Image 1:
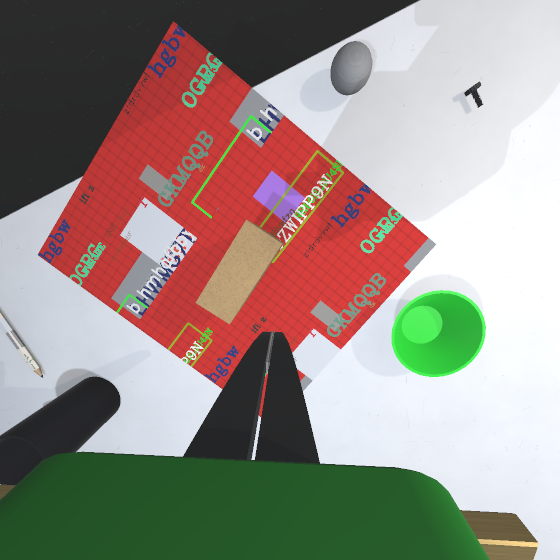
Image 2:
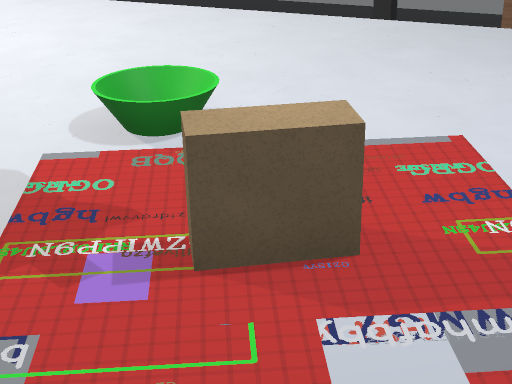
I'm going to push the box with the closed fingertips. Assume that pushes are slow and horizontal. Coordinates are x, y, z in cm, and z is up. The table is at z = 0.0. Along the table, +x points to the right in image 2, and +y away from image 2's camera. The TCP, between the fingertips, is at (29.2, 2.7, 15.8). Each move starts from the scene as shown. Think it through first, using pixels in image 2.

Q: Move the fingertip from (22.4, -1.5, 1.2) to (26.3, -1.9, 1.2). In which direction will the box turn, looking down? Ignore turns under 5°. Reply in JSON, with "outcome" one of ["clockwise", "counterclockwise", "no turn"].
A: Center of mass: (271, 184)
Path: (152, 224) to (217, 225)
Looking along the push, its line passes 0.2 cm left of the center of mass.
That leaves almost no lever to turn it.
Answer: {"outcome": "no turn"}

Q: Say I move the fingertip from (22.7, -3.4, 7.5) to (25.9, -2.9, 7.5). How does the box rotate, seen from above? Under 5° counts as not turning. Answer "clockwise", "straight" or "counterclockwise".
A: Center of mass: (271, 184)
Path: (144, 139) to (204, 134)
The line of the push goes through the center of mass.
That leaves almost no lever to turn it.
Answer: straight

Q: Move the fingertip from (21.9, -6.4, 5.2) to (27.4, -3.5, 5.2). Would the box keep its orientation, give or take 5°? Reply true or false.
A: Center of mass: (271, 184)
Path: (125, 200) to (232, 176)
The line of the push goes through the center of mass.
That leaves almost no lever to turn it.
Answer: true
